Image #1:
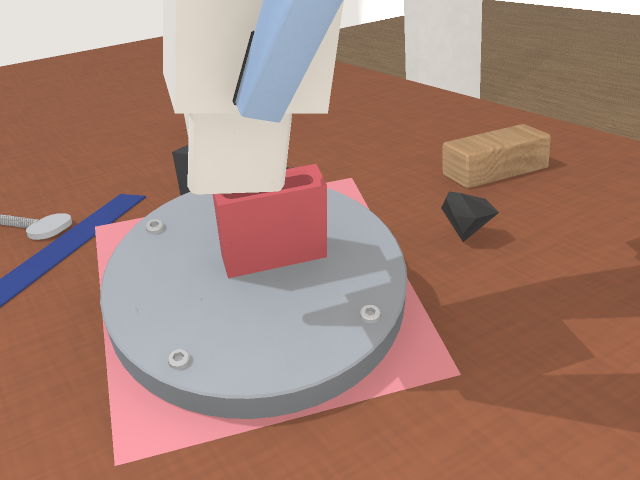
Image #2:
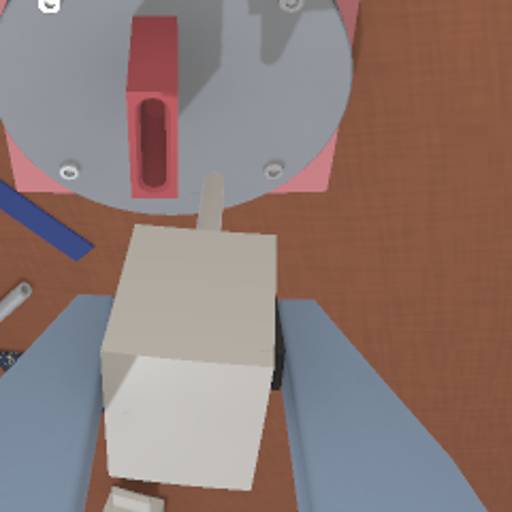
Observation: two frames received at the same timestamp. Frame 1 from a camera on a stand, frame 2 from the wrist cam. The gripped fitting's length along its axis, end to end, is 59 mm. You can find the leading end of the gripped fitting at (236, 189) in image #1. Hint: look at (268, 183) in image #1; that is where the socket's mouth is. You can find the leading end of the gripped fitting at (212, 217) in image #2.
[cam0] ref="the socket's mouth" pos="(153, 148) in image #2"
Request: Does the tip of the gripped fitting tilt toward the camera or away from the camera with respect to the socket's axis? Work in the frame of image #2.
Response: away

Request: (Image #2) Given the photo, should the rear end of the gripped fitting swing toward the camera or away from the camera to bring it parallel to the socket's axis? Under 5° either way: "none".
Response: away

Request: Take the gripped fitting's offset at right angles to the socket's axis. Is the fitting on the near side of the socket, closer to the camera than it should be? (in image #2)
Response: No

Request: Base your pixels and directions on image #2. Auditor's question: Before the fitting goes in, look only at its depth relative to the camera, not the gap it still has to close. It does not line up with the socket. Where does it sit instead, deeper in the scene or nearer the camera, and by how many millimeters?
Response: Deeper in the scene, 12 mm

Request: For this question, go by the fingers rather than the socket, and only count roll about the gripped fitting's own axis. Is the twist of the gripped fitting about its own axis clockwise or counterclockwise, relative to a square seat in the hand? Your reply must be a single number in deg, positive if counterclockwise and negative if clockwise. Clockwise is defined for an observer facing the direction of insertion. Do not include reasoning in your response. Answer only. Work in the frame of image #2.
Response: 0

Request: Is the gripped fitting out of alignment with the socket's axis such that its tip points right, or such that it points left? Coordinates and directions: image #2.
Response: right

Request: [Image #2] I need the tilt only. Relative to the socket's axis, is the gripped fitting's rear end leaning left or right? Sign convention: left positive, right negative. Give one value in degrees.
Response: 7
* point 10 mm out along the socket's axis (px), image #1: (266, 156)
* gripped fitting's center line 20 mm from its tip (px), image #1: (241, 120)
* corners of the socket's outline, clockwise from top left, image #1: (222, 186), (309, 170), (314, 181), (226, 198)
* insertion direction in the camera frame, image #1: [0.01, 0.74, 0.68]
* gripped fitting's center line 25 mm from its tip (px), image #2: (202, 292)
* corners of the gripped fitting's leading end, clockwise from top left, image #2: (204, 172), (224, 173), (218, 258), (200, 256)
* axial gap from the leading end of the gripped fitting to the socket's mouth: 11 mm
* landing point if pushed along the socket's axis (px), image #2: (210, 183)
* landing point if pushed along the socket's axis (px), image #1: (240, 219)

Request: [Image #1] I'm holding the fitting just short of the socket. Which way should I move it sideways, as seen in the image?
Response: Right.

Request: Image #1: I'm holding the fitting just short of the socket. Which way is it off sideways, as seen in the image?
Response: Left.
